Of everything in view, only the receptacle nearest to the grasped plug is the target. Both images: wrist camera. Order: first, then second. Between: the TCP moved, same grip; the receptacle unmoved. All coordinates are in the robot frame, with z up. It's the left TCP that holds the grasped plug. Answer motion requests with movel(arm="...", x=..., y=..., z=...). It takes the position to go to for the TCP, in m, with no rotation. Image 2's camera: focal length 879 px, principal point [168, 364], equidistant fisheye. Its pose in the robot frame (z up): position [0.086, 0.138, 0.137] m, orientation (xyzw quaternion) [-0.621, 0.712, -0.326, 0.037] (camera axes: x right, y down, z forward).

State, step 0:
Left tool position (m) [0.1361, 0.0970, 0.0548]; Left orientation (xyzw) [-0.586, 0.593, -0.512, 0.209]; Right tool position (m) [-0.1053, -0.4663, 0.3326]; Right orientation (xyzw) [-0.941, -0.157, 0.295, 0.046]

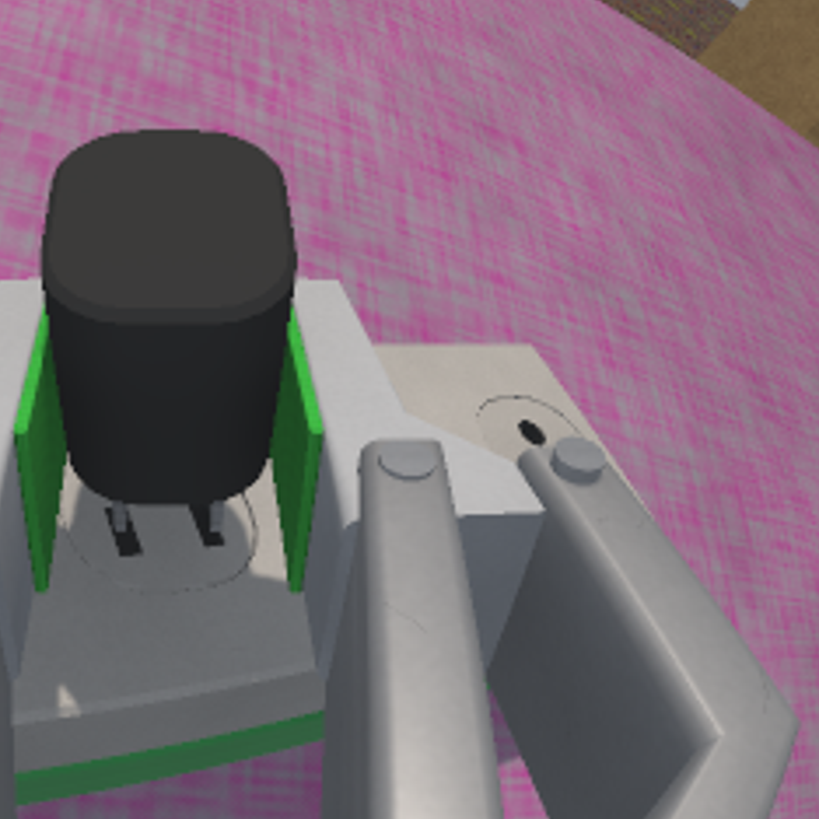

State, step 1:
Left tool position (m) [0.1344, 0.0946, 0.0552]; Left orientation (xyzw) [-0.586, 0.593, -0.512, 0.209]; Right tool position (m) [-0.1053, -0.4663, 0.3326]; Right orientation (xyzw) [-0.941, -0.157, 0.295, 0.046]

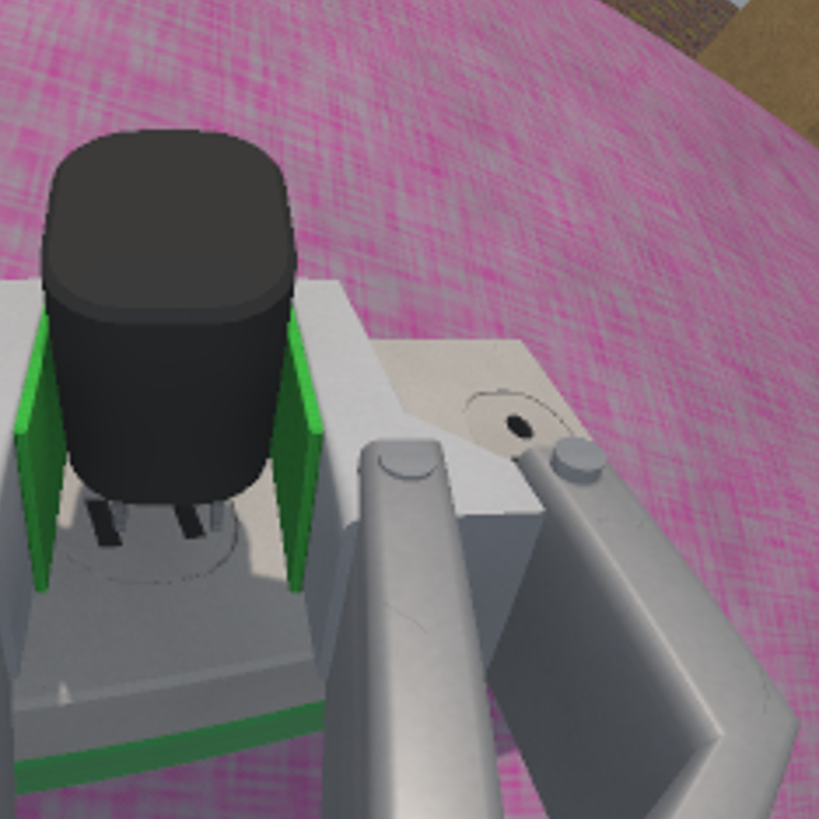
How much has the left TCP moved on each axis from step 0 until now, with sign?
[-0.0017, -0.0024, 0.0004]
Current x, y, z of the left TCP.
[0.1344, 0.0946, 0.0552]
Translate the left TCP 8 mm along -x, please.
movel(arm="left", x=0.1264, y=0.0946, z=0.0552)
